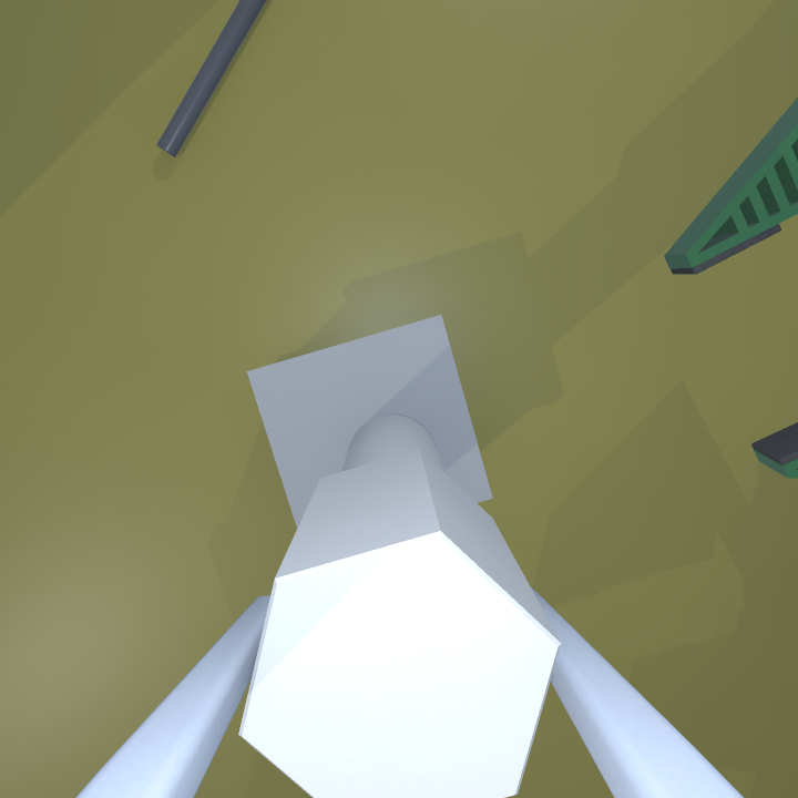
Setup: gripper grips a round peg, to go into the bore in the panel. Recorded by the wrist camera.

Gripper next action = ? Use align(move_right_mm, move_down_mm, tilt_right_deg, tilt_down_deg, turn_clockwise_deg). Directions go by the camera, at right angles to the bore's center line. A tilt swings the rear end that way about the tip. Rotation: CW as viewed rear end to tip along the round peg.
align(0.0, 0.0, 0, 0, 0)
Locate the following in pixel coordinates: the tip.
(392, 459)
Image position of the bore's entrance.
(392, 458)
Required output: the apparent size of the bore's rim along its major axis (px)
90
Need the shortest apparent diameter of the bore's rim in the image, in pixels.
88
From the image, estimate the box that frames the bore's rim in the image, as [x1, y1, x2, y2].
[347, 413, 437, 501]
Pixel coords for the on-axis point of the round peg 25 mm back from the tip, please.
(393, 477)
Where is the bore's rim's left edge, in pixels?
(347, 458)
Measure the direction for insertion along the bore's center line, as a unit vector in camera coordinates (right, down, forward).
[-0.02, -0.11, 0.99]
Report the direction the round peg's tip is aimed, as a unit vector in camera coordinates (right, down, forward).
[-0.02, -0.12, 0.99]
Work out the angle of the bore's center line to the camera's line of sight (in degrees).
12.0
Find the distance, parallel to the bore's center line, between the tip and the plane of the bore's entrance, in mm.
Can't tell exactly when looking along the axis: probably 0 to 21 mm. A look from the side would help.
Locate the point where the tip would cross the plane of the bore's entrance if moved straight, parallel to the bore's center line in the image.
(392, 458)
